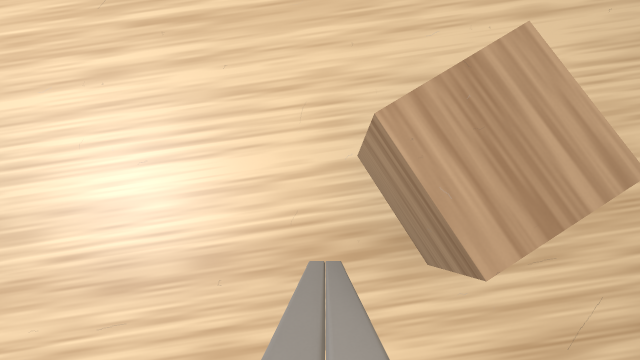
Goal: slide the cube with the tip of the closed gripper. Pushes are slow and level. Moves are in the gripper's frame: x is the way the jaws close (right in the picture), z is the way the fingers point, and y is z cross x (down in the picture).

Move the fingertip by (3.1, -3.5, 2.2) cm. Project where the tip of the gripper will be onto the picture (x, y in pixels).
(403, 165)

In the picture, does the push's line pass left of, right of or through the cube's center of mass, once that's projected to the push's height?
Left of it

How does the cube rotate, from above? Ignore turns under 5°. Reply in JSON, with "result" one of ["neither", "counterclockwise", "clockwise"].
{"result": "clockwise"}
